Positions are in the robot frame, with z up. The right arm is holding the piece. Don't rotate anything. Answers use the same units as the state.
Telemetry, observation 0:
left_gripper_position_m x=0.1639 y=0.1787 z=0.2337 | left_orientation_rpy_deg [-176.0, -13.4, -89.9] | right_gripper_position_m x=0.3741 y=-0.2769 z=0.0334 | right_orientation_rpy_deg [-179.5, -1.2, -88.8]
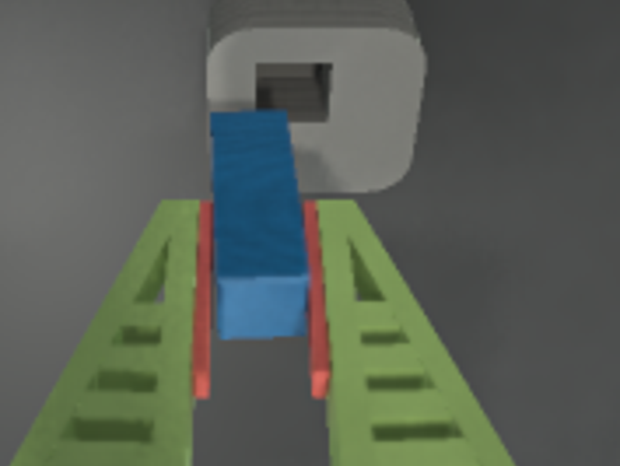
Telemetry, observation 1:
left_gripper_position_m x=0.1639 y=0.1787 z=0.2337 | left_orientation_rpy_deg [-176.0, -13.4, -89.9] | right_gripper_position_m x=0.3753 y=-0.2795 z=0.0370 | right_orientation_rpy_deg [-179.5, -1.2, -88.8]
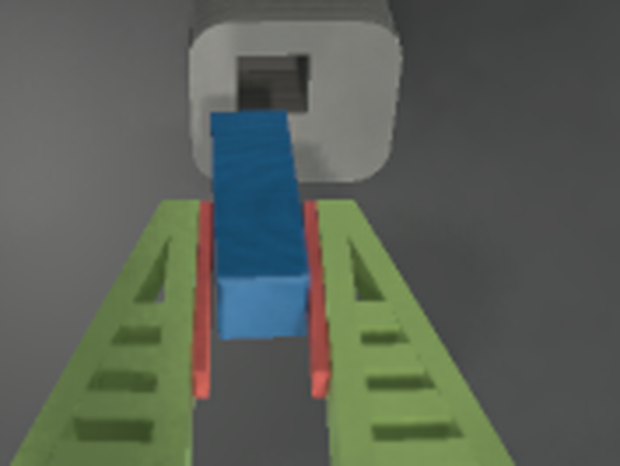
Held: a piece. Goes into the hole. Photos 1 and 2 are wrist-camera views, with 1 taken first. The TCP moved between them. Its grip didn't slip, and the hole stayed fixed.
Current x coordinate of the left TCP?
0.1639 m
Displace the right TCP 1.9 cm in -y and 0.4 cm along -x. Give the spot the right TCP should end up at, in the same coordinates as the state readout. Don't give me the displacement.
x=0.3713 y=-0.2985 z=0.0370
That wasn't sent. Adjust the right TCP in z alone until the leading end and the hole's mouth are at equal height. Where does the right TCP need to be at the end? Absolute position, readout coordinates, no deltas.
x=0.3753 y=-0.2795 z=0.0277
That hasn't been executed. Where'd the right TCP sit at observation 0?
x=0.3741 y=-0.2769 z=0.0334
